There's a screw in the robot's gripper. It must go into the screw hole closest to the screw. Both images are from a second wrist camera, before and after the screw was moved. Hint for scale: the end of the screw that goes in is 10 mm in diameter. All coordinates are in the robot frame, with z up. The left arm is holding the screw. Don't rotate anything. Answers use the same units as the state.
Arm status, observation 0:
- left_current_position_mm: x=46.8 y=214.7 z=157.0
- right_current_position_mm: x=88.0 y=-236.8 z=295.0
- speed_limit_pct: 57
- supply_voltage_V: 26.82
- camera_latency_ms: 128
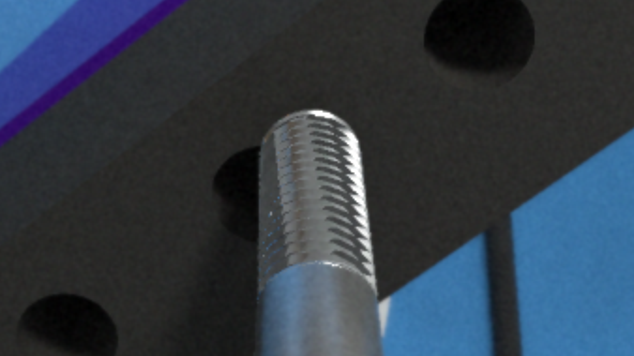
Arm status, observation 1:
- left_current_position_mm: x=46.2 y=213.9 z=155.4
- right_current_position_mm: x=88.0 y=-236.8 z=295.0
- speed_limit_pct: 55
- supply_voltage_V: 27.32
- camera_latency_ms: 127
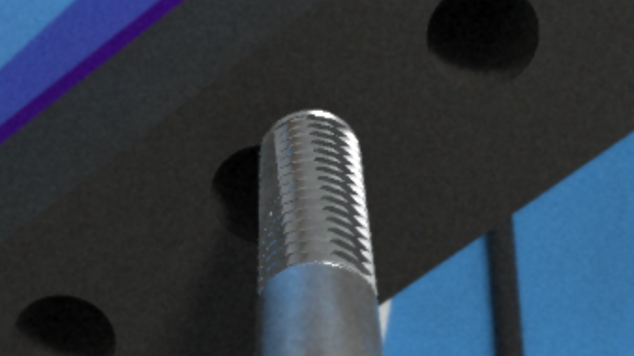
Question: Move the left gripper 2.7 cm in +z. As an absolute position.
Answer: x=46.2 y=213.9 z=182.4
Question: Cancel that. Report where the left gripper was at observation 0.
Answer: x=46.8 y=214.7 z=157.0
